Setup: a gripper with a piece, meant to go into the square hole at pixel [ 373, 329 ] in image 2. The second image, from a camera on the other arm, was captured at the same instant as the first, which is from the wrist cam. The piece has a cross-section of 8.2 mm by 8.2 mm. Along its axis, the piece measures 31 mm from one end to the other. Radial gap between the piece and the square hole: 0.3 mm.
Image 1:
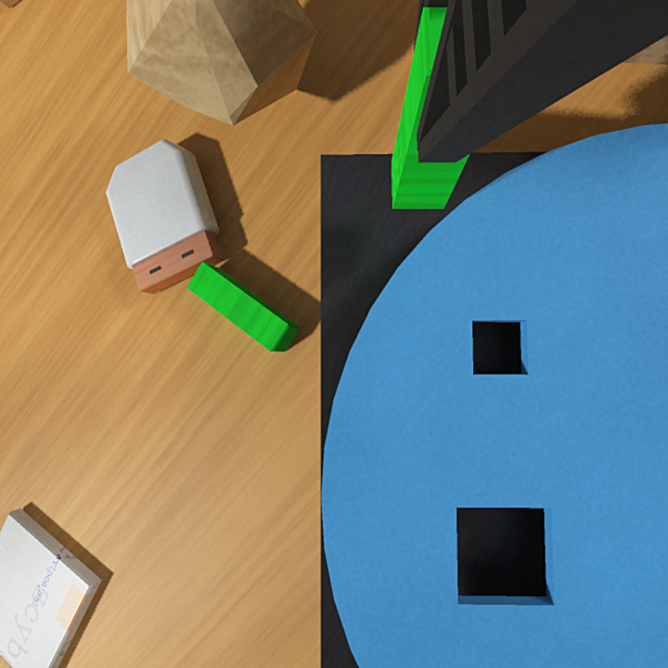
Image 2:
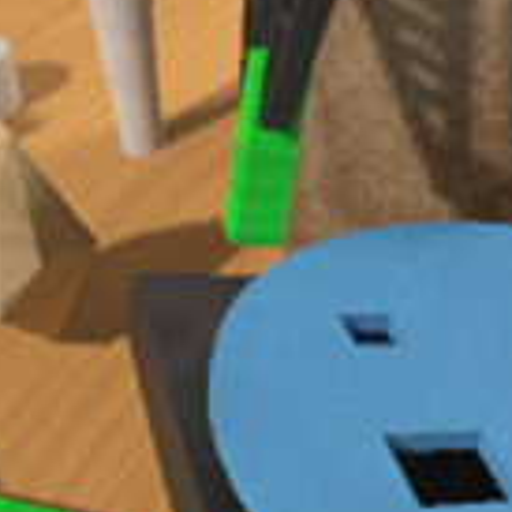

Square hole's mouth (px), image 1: x=500, y=347
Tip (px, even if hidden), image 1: x=416, y=186
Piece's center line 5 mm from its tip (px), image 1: x=422, y=170
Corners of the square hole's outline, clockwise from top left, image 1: x=472, y=320, x=526, y=320, x=528, y=374, x=473, y=374
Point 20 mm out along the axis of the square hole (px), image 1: x=550, y=341
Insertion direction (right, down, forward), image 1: [0.03, 0.06, 1.00]
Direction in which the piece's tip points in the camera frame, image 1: [0.00, 0.21, 0.98]
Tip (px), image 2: x=251, y=238
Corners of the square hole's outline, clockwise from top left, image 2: x=338, y=314, x=391, y=314, x=410, y=345, x=355, y=346
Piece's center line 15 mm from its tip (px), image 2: x=265, y=151
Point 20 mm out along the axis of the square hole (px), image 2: x=402, y=211
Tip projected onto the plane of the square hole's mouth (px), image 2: x=250, y=242
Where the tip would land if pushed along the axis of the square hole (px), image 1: x=416, y=188
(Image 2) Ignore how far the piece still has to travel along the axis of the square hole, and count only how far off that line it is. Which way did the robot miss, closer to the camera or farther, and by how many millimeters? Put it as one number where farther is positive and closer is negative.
+19.6 mm
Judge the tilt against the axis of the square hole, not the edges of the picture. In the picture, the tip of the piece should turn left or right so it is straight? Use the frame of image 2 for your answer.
left
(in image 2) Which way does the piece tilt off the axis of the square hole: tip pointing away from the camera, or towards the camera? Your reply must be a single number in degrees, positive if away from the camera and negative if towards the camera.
-8
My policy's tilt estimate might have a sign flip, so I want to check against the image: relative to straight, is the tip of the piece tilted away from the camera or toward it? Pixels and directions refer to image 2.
The tip is tilted toward the camera.
